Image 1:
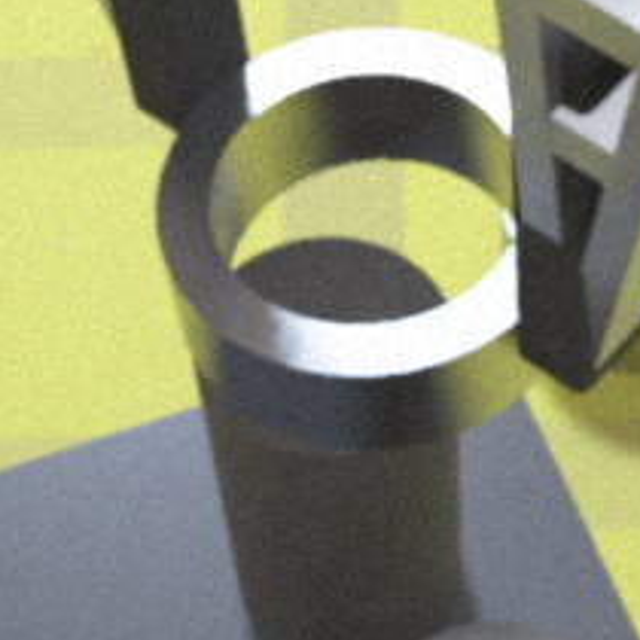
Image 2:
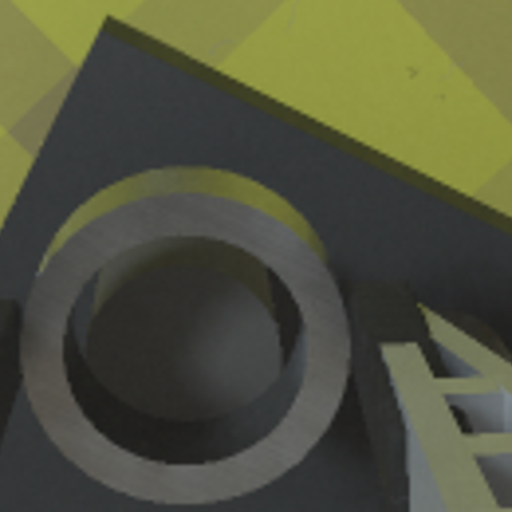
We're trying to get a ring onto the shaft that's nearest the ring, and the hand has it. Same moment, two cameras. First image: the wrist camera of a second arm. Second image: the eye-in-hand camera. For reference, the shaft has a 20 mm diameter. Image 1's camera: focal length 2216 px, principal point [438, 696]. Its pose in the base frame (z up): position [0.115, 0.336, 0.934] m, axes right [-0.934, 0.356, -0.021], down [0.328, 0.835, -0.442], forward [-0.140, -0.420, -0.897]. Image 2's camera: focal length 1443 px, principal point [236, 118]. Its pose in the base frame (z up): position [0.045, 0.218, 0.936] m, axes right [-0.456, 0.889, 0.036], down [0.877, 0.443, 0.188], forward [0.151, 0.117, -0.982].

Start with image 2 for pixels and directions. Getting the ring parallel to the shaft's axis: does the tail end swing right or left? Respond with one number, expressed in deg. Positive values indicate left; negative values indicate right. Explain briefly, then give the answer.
Leading end at [187, 314]
10 mm back along its center line: [185, 352]
If it were straight, that would be at [187, 349]
The difference has a component of 1.8 px left
At about 10.89 px/mm, that's 1.8 / 10.89 = 0.2 mm
Its tail end leans asin(0.2 / 10) = 1° that way, so its leading end points right
Answer: -1
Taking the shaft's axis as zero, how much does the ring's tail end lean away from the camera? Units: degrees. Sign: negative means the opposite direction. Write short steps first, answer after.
If it were straight, the ring would be seen about 19° from end-on
It's seen about 20° from end-on
Its tail end leans 20 - 19 = 1° farther from the camera, so its leading end points closer to the camera
Answer: 1
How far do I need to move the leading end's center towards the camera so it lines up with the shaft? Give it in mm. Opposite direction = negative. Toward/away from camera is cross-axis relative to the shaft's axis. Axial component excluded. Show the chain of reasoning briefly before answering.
Image 2: leading end at [187, 314], shaft at [183, 360]
Image 1: leading end at [378, 280], shaft at [324, 343]
Let g be the gap along the axis, d the offset away from image 2's camera, and s the offset to the right in image 2
s ≈ 0.4 mm
In image 2 it looks -4.5 mm out along the axis: 0.35 g + 0.94 d = -4.5
In image 1 it looks 4.2 mm out along the axis: 0.58 g - 0.53 d - 0.61 s = 4.2
Solving: g = 2.5 mm, d = -5.7 mm
Answer: -5.7
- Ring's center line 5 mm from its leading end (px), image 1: [372, 238]
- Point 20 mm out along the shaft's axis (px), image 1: [304, 168]
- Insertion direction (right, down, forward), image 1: [0.02, 0.44, 0.90]
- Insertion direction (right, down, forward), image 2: [-0.04, -0.19, 0.98]
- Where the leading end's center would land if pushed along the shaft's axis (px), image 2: [186, 306]
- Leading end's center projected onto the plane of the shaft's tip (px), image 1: [379, 299]
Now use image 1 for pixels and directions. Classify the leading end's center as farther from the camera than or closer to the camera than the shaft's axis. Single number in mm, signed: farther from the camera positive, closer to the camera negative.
3.5
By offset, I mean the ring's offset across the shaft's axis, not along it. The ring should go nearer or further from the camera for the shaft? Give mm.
Nearer, 3.5 mm.
